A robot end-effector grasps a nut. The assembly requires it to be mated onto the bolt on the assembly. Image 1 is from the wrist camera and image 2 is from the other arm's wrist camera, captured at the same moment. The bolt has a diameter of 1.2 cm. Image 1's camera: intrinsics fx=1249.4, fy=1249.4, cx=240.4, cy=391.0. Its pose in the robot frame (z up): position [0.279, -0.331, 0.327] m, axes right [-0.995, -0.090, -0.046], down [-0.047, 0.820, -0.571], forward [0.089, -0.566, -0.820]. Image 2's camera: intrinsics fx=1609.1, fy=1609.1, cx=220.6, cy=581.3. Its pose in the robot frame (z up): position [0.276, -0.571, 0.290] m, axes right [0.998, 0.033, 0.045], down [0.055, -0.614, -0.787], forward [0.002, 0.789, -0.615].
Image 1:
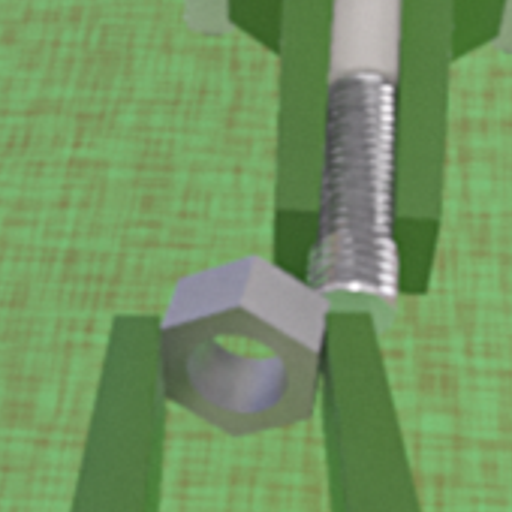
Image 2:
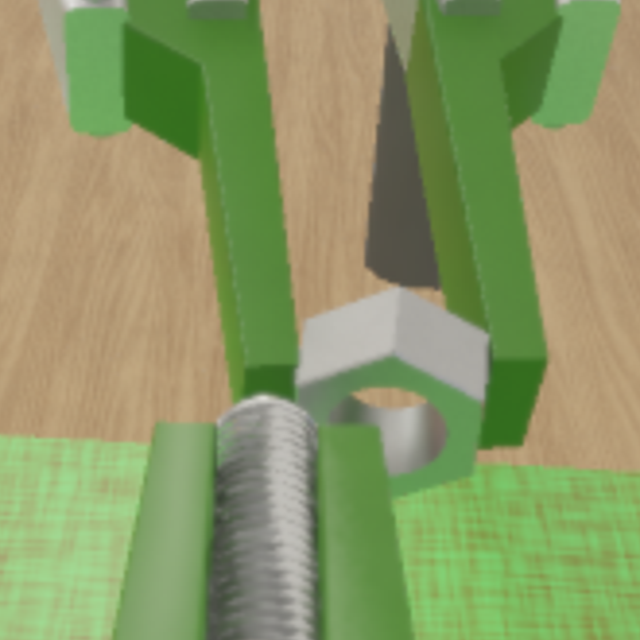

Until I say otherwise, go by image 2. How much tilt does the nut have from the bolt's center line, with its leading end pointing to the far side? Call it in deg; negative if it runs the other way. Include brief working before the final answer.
Leading end at [386, 432]
10 mm back along its center line: [392, 367]
If it were straight, that would be at [381, 382]
The difference has a component of 16.2 px to the near side
At about 8.01 px/mm, that's 16.2 / 8.01 = 2.0 mm
Its tail end leans asin(2.0 / 10) = 12° that way, so its leading end points to the far side
=> +12
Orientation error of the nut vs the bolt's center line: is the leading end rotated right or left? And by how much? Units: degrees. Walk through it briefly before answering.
Leading end at [386, 432]
10 mm back along its center line: [392, 367]
If it were straight, that would be at [381, 382]
The difference has a component of 11.1 px right
At about 9.27 px/mm, that's 11.1 / 9.27 = 1.2 mm
Its tail end leans asin(1.2 / 10) = 7° that way, so its leading end points left
=> 7° left
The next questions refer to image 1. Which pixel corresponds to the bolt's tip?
[350, 315]
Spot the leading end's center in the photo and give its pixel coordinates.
[252, 322]
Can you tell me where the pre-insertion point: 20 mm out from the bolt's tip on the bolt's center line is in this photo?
[344, 446]
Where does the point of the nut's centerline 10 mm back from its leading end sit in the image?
[237, 373]
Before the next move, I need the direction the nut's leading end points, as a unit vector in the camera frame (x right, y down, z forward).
[0.19, -0.67, 0.72]
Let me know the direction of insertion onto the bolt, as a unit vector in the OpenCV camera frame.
[0.09, -0.82, 0.56]
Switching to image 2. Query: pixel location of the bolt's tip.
[265, 444]
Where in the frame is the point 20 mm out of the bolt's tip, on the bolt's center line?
[267, 347]
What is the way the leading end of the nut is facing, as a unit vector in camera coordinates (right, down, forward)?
[-0.14, 0.76, -0.64]
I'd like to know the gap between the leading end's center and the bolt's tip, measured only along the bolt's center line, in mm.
2.4
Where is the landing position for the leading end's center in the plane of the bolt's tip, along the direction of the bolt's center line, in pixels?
[387, 445]
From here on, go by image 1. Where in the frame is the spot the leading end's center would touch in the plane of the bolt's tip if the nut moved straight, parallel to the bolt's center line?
[254, 307]
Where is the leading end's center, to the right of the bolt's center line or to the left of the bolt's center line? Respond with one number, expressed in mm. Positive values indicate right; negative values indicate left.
-12.5
